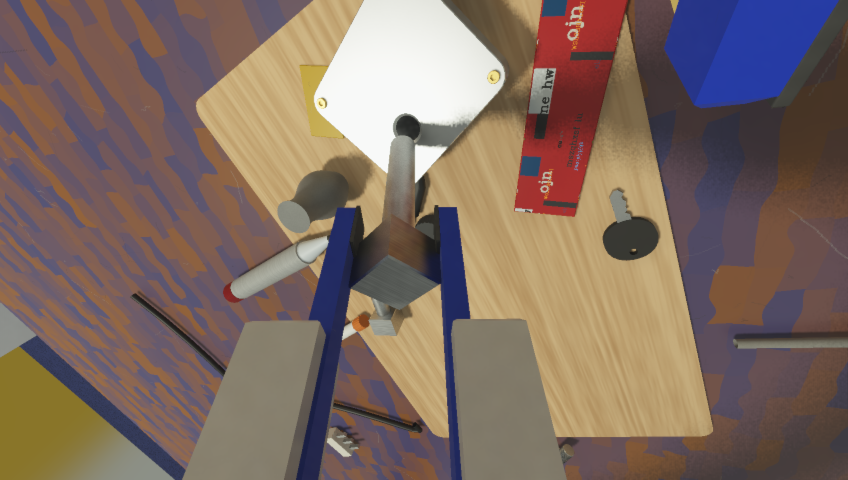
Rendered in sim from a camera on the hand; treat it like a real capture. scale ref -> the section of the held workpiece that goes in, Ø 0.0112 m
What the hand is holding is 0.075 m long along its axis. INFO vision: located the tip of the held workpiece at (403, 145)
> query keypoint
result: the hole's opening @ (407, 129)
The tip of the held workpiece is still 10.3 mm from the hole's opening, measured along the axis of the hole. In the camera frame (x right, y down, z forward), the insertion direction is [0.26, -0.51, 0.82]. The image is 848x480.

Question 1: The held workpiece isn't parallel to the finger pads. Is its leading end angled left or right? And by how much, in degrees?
0°

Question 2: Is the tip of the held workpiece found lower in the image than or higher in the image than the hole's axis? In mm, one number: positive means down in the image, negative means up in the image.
4.7

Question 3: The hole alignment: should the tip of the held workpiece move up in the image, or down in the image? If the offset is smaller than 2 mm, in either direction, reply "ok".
up

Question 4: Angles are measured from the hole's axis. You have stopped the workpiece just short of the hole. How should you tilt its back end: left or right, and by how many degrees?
Left, 15°

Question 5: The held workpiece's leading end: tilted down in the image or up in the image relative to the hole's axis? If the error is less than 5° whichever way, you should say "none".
up

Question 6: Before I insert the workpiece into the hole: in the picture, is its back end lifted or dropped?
Dropped

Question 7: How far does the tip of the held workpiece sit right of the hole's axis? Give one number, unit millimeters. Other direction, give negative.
1.3

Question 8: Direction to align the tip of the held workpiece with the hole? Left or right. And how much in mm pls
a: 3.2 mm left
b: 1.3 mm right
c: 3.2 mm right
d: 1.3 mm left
d

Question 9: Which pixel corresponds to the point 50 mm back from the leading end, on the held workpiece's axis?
(398, 225)

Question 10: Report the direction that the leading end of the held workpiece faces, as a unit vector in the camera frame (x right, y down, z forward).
[-0.01, -0.73, 0.68]

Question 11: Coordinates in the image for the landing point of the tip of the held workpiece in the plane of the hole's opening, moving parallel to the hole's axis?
(409, 139)
